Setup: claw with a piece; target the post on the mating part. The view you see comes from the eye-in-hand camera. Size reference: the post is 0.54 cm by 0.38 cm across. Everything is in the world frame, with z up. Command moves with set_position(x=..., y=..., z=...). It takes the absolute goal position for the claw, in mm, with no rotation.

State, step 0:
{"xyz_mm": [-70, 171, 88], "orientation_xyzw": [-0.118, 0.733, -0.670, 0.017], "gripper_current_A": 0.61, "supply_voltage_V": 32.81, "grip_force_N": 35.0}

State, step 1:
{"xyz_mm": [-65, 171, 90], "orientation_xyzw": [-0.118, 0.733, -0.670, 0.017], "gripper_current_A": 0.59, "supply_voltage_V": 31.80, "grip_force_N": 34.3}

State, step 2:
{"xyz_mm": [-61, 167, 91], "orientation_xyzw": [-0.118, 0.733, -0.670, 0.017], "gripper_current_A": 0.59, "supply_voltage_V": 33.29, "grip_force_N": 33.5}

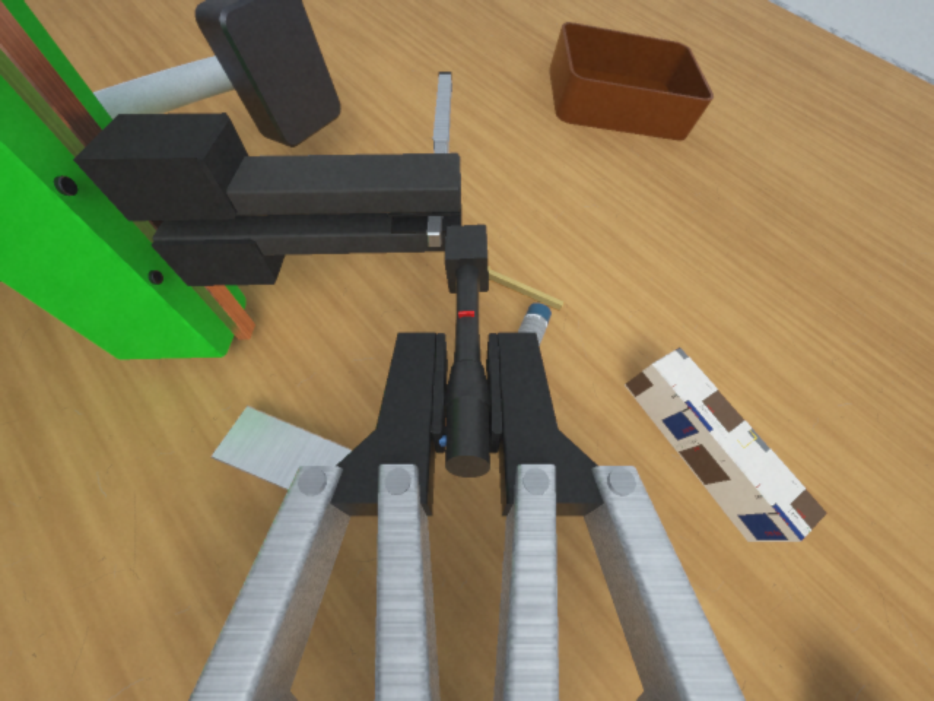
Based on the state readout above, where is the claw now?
[-61, 167, 91]

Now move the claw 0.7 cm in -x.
set_position(x=-68, y=167, z=91)

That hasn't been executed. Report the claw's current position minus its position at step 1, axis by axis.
[4, -4, 1]
